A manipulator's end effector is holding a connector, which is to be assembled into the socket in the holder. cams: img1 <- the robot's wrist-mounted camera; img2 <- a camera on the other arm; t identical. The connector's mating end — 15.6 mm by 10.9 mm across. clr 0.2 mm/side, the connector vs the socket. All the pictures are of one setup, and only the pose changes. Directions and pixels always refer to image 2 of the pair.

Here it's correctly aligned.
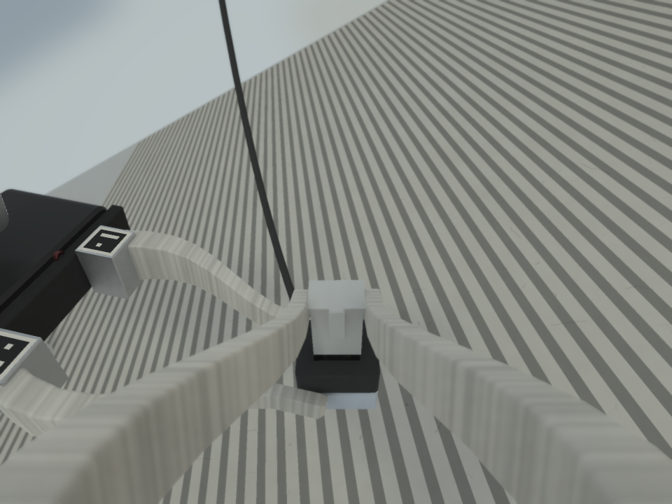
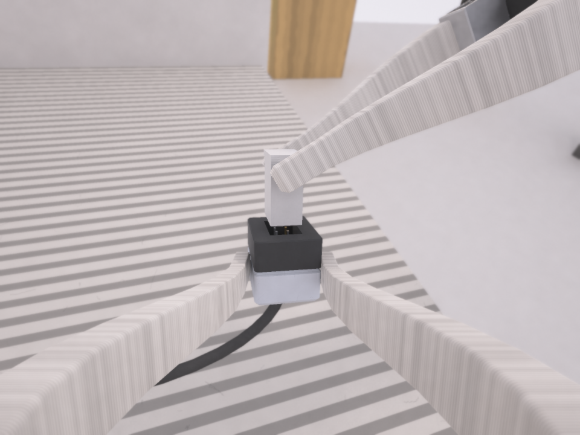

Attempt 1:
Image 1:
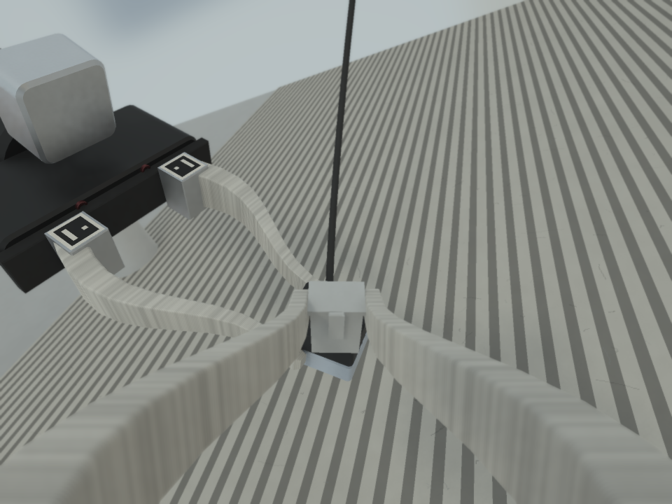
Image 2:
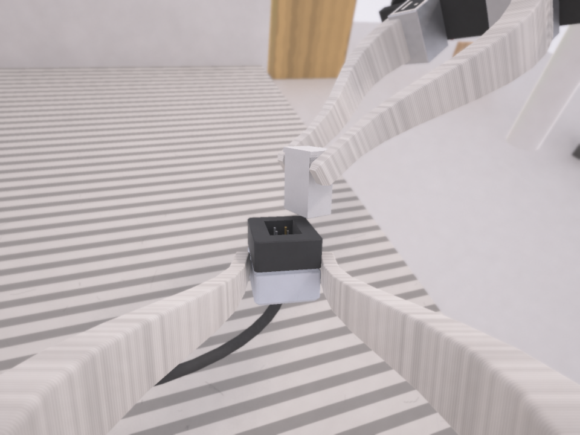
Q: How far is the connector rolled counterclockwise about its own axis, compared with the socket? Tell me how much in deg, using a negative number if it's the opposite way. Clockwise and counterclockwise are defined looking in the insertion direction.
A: +22
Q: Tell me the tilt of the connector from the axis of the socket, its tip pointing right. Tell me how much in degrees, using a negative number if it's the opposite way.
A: 0
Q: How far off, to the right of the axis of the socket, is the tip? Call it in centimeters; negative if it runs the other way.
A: +0.90
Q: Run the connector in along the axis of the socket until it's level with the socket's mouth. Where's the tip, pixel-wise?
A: (306, 220)

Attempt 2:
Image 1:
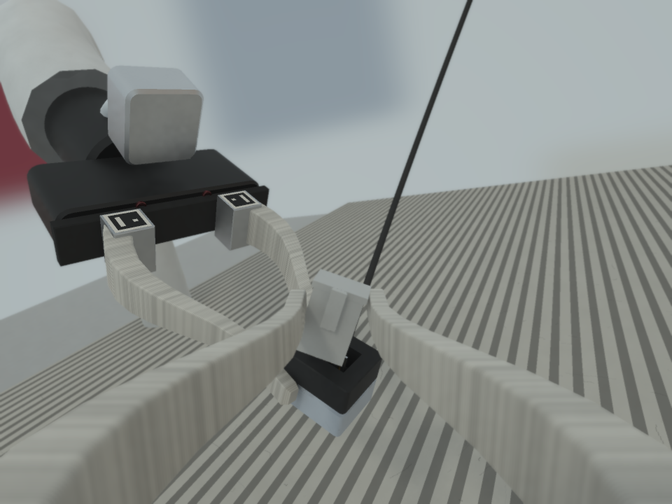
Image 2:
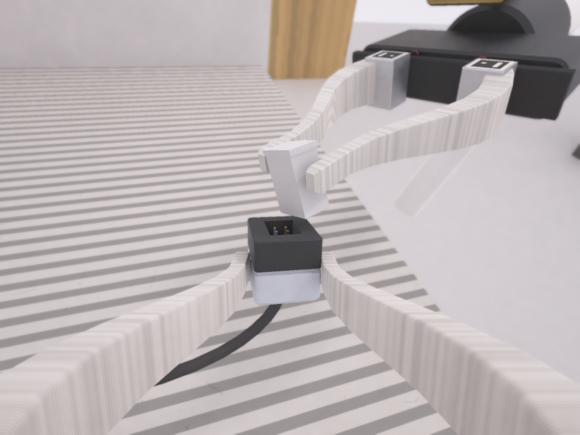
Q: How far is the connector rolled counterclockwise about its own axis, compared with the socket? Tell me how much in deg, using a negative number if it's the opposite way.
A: +23
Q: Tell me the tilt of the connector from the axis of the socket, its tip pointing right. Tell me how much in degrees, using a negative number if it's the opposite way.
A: +15
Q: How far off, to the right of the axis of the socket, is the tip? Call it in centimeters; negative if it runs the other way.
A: +0.79
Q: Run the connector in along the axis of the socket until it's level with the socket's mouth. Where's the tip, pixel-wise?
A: (304, 226)
